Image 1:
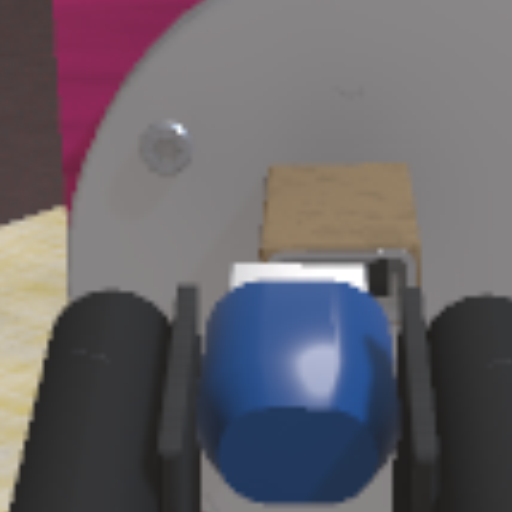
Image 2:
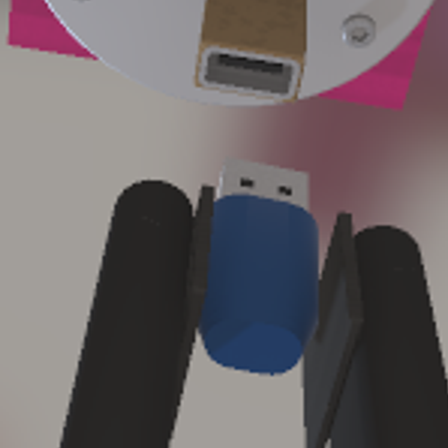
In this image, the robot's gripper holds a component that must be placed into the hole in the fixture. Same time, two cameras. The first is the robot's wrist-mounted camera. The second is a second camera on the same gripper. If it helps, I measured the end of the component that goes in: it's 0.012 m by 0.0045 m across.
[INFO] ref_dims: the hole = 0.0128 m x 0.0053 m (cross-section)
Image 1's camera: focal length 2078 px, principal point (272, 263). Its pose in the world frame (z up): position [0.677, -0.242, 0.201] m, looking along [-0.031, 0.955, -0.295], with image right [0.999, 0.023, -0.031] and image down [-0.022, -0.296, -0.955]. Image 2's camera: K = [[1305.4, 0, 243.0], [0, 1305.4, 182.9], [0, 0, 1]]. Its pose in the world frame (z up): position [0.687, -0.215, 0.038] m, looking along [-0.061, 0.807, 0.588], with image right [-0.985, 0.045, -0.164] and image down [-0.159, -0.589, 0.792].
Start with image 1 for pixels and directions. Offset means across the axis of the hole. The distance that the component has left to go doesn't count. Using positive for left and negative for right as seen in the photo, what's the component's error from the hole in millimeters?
+4.0 mm
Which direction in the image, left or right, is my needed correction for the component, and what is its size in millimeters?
Right, 4.0 mm
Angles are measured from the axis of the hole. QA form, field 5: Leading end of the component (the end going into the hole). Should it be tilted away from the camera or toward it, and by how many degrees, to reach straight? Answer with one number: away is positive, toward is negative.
2°
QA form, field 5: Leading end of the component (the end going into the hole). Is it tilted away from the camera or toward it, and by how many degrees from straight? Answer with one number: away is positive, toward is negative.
-2°
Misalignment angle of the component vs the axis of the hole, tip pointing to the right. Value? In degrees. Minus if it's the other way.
-1
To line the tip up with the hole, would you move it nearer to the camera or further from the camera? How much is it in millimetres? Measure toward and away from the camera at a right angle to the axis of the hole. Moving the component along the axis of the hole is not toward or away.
5.5 mm further
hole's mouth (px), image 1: (340, 285)
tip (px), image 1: (298, 287)
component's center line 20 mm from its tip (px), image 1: (297, 372)
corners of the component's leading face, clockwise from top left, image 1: (230, 262), (366, 264), (364, 311), (230, 310)
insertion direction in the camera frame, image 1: [0.02, -0.30, 0.96]
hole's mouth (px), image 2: (249, 73)
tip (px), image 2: (264, 177)
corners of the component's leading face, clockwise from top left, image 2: (225, 155), (309, 172), (302, 198), (219, 181)
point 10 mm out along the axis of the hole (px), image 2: (246, 110)
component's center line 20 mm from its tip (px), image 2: (258, 263)
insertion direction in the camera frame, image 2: [0.05, -0.59, 0.81]
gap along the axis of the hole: 17.6 mm
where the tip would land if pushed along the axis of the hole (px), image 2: (267, 108)
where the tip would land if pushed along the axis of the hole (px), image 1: (300, 231)
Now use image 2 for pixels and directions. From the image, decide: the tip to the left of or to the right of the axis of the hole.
right
